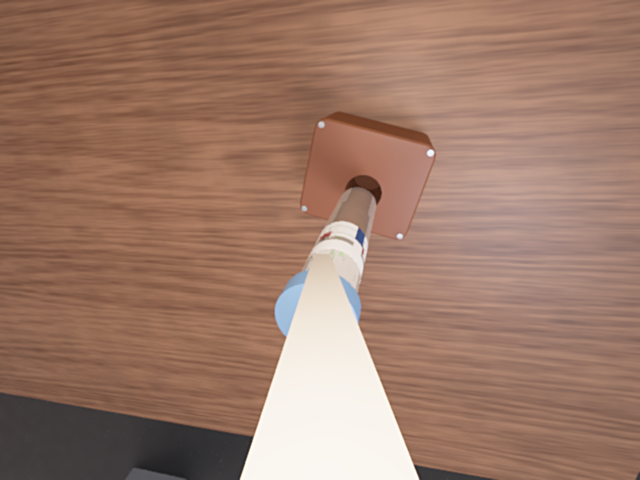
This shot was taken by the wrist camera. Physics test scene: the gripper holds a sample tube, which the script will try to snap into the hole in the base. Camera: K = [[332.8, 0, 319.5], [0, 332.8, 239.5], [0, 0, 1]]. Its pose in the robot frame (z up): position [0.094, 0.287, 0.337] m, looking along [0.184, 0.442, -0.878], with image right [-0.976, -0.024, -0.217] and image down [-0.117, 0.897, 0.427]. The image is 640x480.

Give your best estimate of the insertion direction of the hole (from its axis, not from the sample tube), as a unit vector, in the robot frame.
[0.00, 0.00, -1.00]
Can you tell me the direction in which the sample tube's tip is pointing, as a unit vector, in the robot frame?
[0.00, 0.00, -1.00]
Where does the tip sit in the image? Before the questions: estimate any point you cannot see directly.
(357, 205)
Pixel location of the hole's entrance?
(363, 193)
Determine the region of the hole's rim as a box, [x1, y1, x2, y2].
[344, 174, 381, 210]
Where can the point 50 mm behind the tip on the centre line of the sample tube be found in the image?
(347, 231)
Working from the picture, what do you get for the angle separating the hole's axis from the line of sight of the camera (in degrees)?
18 deg
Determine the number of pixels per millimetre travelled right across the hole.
1.2
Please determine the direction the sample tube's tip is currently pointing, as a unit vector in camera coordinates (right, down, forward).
[0.22, -0.43, 0.88]
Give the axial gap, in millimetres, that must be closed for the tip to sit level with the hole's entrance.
Can't tell exactly from this far: probably 8 to 38 mm. A closer look would settle it.
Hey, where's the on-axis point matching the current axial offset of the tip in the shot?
(358, 205)
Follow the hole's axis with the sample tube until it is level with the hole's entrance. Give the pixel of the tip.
(361, 192)
